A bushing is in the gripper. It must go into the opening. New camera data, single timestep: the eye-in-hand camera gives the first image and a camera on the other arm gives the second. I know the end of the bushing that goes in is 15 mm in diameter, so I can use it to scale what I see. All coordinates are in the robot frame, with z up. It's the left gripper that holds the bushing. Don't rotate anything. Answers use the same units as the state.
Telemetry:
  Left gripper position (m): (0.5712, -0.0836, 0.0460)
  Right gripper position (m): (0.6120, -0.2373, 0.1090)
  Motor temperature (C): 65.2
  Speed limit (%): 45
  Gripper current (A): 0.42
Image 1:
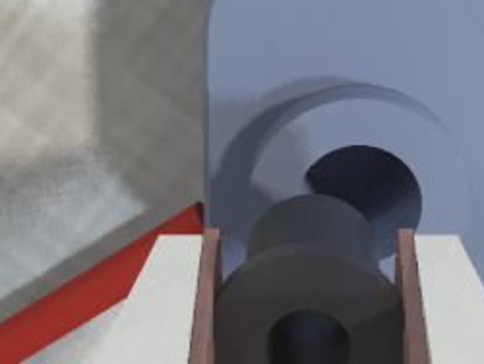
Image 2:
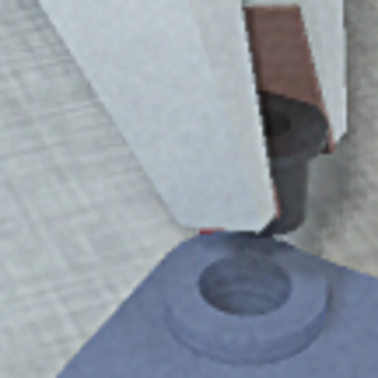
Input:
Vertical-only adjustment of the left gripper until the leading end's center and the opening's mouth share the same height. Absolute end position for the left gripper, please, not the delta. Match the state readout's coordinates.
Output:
(0.5712, -0.0836, 0.0341)

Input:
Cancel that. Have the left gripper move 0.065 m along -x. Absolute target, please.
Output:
(0.5062, -0.0836, 0.0460)
